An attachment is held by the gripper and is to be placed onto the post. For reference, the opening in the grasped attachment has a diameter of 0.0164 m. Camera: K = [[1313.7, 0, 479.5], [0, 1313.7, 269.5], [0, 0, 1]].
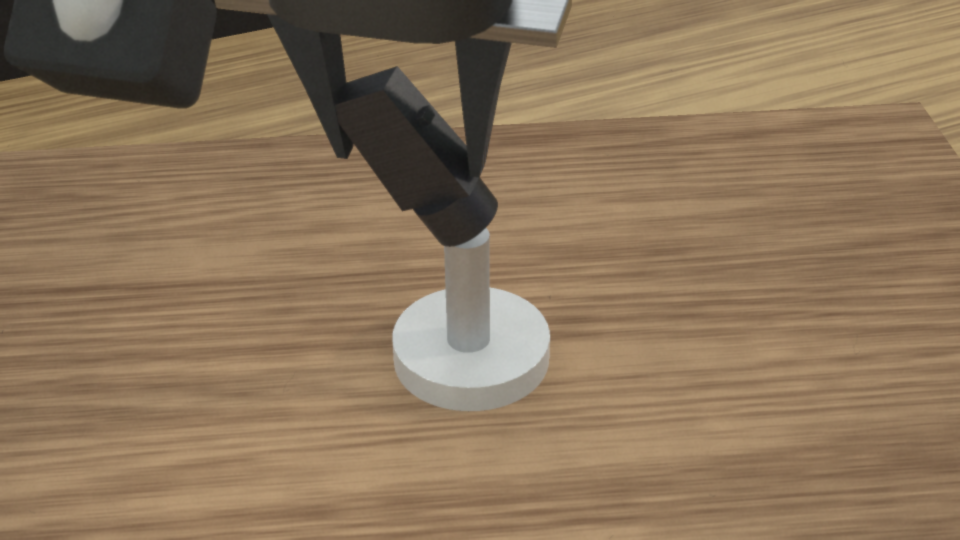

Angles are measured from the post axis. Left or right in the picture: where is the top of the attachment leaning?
Left
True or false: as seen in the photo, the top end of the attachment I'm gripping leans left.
True
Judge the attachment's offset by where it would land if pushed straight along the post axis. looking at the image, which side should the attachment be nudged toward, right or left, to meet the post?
left
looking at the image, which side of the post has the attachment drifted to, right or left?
right
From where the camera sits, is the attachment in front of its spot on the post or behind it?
in front
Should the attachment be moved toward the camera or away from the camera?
away from the camera
